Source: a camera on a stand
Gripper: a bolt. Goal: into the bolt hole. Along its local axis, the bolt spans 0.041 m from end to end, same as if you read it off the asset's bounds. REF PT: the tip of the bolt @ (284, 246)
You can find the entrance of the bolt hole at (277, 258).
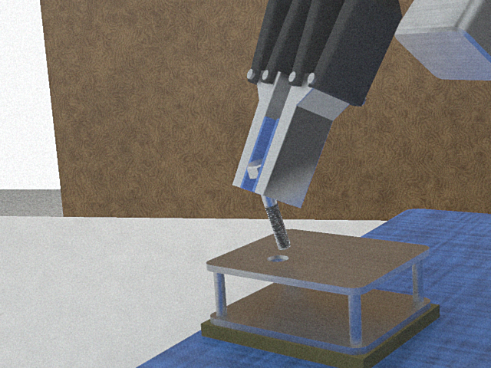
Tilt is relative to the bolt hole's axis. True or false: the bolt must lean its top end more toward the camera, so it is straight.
False

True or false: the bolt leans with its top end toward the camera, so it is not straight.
True

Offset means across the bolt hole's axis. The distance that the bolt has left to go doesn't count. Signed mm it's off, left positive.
-3 mm

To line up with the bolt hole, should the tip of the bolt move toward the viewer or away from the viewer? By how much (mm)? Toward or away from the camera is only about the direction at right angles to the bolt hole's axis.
3 mm away

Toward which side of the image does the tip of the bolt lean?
Right

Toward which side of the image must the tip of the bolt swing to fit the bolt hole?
Left
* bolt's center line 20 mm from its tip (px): (271, 206)
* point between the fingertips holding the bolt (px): (265, 196)
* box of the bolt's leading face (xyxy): [278, 243, 290, 250]
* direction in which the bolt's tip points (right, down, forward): [0.30, 0.90, 0.31]
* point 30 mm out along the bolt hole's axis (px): (273, 193)
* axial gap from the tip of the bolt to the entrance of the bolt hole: 6 mm
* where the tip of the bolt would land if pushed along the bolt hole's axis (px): (285, 259)
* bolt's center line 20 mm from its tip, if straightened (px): (282, 203)
